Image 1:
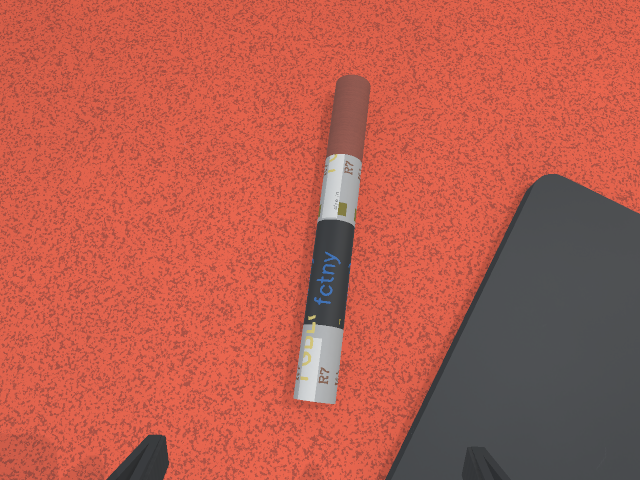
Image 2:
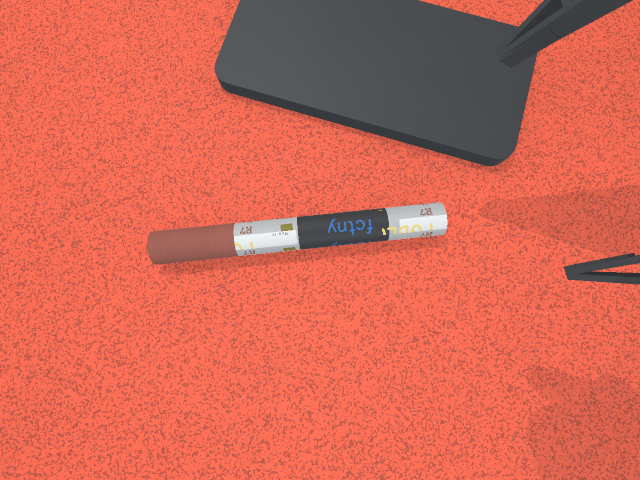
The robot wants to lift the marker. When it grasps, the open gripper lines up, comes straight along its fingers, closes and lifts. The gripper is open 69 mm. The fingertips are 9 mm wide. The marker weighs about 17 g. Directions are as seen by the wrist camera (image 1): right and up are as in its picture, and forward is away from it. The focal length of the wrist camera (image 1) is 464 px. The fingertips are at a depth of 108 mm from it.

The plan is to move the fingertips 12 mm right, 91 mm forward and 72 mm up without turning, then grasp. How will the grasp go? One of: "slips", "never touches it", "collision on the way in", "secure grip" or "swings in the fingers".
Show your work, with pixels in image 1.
Open fingertips: (265, 186) and (426, 192)
Their height above the table: 10 mm
Way in: clear.
The fingers overlap it by 12 mm from their tips.
Width at the pads: 15 mm
Once gripped, the pads press on it about 10° from head-on.
Weight: about 17 g
Center of mass: (335, 225)
The pads can hold that.
Answer: secure grip
